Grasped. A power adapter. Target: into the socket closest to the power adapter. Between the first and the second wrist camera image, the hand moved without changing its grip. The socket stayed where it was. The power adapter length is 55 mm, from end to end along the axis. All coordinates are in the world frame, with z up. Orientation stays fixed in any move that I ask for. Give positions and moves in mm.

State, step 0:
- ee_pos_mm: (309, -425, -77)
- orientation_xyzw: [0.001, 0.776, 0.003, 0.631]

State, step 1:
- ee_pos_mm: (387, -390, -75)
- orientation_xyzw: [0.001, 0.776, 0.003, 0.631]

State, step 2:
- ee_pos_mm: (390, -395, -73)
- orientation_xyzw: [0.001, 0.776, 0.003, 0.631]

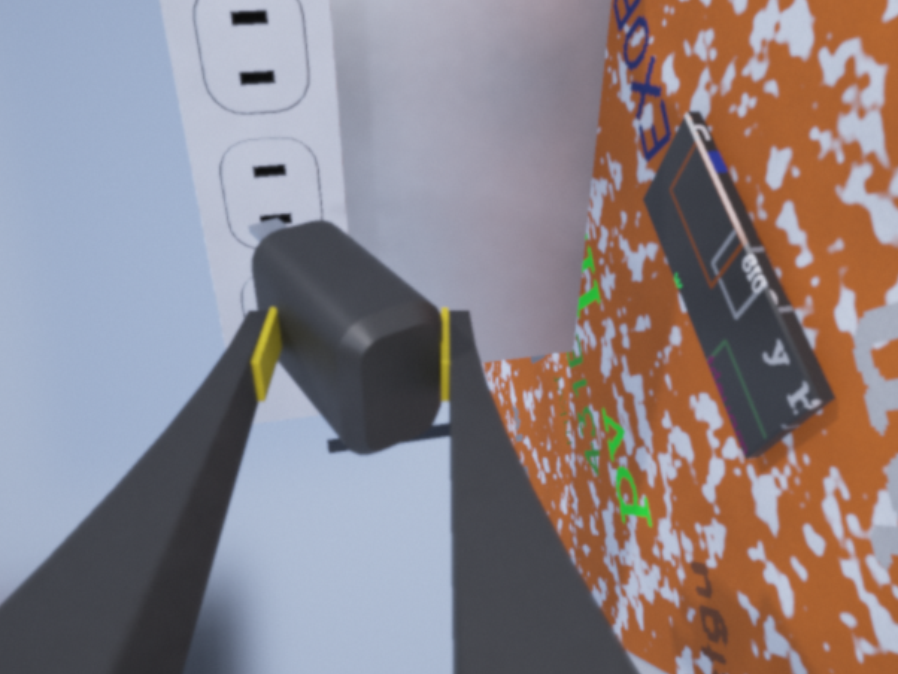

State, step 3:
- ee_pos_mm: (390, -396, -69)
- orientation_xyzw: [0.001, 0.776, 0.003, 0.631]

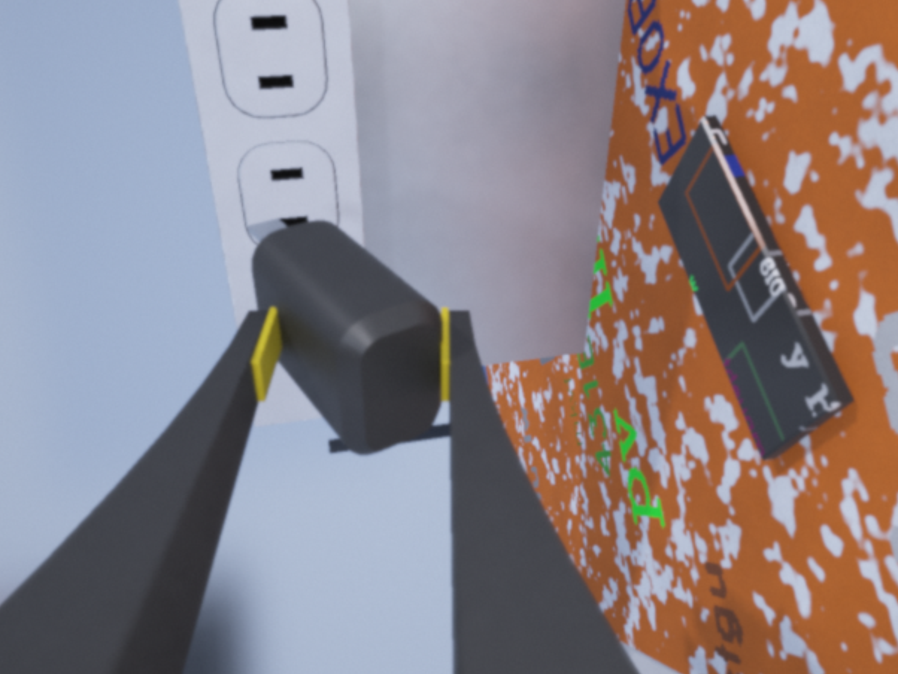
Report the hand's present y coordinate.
-396 mm

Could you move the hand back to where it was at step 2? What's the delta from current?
(0, 1, -4)
